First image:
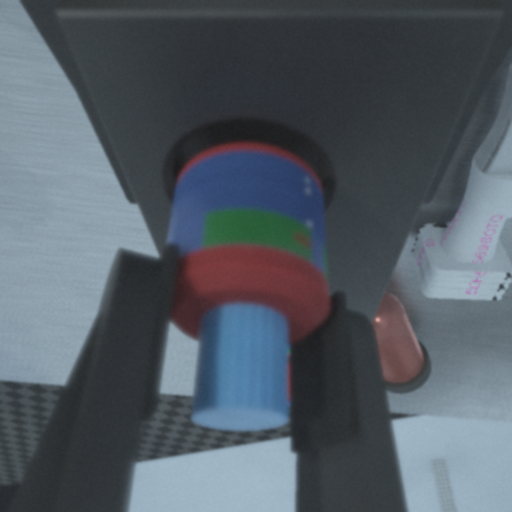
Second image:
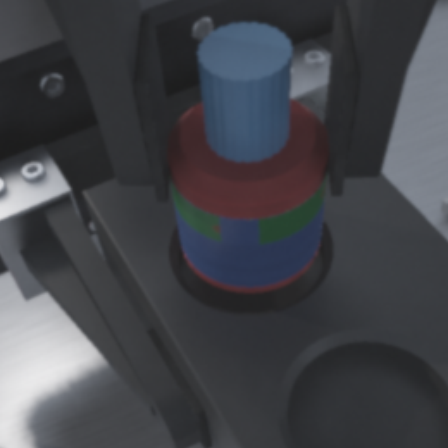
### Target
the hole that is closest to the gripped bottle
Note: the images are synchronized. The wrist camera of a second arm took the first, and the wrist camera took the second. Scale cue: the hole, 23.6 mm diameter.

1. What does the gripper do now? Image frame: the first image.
It's lined up and straight, so slide it straight in.
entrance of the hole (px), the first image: (249, 188)
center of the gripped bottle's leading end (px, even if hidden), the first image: (250, 189)
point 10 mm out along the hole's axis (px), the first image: (247, 241)
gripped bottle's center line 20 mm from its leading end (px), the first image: (245, 305)
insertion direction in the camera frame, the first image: [0.00, -0.86, 0.51]
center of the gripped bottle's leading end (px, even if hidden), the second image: (250, 244)
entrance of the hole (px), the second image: (250, 247)
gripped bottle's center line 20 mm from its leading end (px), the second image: (247, 148)
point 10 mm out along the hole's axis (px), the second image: (249, 203)
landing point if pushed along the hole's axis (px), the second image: (250, 245)
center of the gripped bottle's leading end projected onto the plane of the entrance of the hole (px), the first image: (250, 187)
